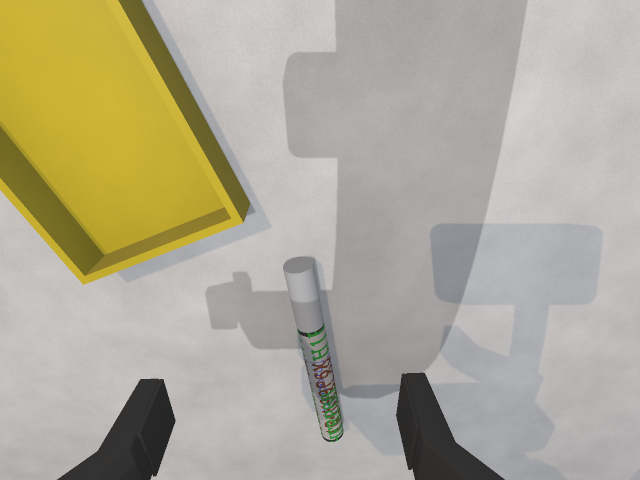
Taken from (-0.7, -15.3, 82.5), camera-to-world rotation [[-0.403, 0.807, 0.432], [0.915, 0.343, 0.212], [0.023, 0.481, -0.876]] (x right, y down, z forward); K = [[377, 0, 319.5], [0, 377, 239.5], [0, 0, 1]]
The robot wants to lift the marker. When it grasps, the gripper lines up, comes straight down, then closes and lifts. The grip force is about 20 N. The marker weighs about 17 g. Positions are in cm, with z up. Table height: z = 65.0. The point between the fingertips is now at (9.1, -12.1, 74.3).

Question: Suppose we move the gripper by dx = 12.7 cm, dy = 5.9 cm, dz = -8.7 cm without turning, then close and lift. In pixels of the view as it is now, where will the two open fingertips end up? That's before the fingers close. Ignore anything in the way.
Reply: (252, 428) and (356, 425)

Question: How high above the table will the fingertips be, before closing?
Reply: 0.6 cm

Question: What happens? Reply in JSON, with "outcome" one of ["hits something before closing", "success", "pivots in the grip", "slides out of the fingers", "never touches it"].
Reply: {"outcome": "success"}

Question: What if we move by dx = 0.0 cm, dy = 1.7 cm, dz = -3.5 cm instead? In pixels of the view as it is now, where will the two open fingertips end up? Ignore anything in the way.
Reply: (238, 337) and (416, 333)

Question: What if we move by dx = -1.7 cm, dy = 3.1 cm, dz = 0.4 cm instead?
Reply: (281, 400) and (516, 395)

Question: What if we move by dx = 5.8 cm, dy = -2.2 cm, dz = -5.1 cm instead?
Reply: (131, 373) and (280, 370)

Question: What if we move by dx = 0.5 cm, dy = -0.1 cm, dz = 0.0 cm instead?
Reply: (162, 408) and (387, 403)

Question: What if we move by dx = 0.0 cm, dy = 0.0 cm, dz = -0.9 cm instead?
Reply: (178, 377) and (392, 372)

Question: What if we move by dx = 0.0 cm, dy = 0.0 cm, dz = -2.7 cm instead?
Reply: (193, 339) and (384, 335)

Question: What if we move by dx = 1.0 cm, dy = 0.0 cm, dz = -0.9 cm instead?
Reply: (172, 395) and (379, 390)
